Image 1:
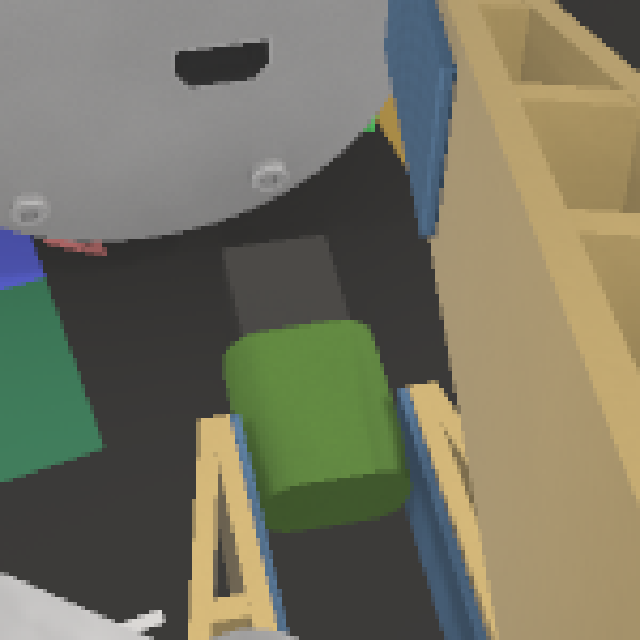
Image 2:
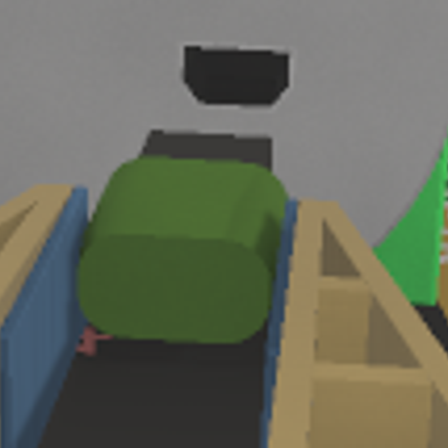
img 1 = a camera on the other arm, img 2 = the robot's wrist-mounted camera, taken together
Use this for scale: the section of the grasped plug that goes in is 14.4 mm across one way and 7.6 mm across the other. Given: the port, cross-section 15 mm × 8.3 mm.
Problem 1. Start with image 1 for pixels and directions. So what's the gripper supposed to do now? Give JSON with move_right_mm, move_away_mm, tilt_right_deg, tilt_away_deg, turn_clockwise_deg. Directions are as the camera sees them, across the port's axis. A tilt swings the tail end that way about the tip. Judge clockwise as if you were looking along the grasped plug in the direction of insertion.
{"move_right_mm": 0.0, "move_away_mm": 0.1, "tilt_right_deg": 0, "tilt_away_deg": 0, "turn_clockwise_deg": 0}
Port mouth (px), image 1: (222, 65)
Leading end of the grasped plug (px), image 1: (272, 257)
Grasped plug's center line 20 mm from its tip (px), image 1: (305, 381)
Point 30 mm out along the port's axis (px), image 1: (260, 212)
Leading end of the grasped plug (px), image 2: (210, 163)
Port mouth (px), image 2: (235, 77)
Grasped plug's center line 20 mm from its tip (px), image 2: (192, 224)
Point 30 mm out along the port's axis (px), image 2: (216, 142)
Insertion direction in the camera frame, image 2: [0.04, -0.35, 0.94]
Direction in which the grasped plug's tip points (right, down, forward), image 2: [0.04, -0.35, 0.94]
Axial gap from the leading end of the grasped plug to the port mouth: 38.2 mm
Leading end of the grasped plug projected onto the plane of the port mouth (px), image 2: (235, 76)
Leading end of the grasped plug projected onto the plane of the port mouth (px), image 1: (222, 64)
